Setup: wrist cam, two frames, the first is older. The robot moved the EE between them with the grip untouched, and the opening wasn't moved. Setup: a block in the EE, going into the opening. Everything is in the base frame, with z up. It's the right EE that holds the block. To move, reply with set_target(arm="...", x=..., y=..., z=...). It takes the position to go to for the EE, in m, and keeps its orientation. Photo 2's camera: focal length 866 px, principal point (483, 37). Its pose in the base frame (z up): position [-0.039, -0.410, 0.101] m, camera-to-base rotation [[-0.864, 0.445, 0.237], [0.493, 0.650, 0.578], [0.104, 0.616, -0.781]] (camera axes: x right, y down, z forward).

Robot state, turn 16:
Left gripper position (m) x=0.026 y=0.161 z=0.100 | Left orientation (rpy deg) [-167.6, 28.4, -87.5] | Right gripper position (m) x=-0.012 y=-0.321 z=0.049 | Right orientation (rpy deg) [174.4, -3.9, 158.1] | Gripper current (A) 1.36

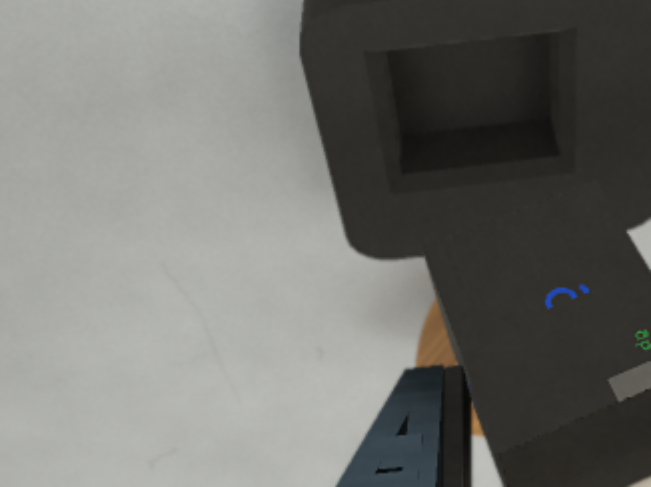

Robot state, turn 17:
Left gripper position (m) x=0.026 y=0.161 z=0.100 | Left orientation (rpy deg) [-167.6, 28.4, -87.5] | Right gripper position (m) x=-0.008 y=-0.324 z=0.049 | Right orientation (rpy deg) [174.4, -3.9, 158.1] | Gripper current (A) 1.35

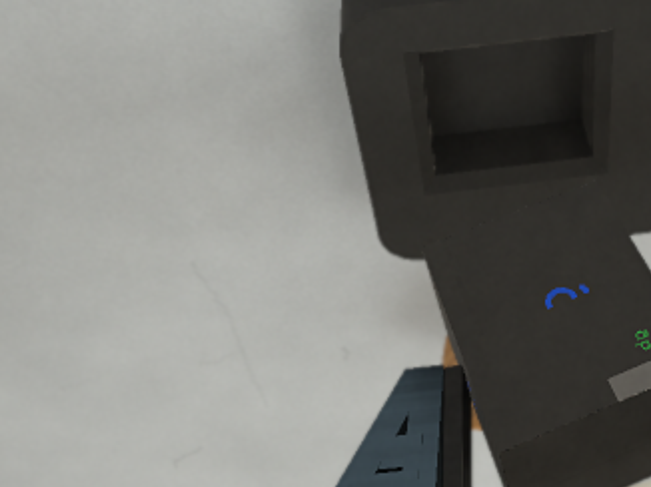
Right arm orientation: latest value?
[174.4, -3.9, 158.1]
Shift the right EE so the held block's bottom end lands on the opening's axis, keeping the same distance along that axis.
set_target(arm="right", x=-0.012, y=-0.327, z=0.049)
